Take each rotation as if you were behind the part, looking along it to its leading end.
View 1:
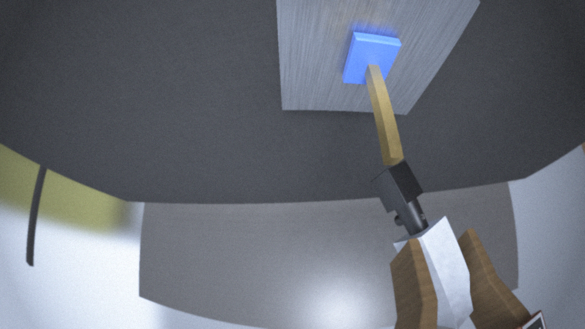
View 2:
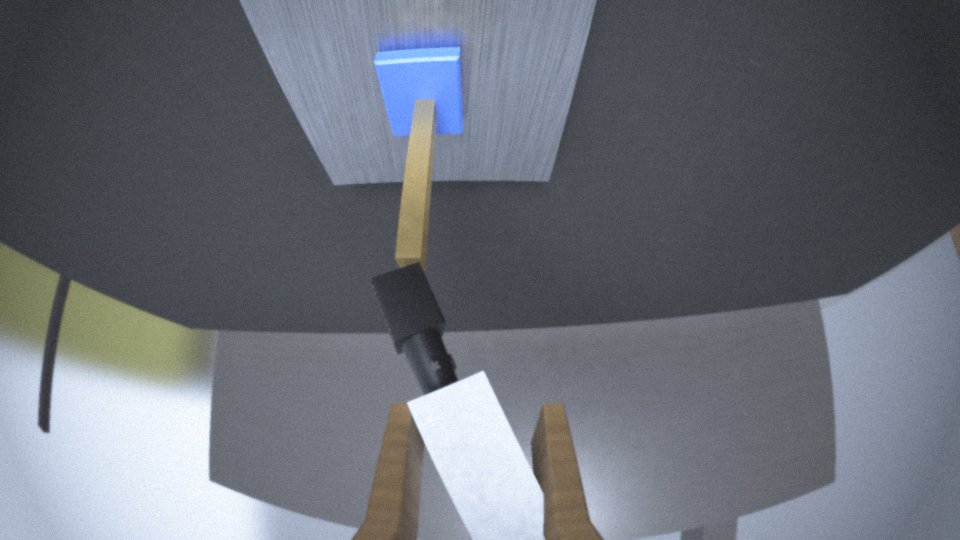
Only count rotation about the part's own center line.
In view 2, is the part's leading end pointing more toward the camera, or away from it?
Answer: Away

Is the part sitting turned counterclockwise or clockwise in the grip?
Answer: Clockwise

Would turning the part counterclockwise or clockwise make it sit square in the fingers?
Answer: Counterclockwise
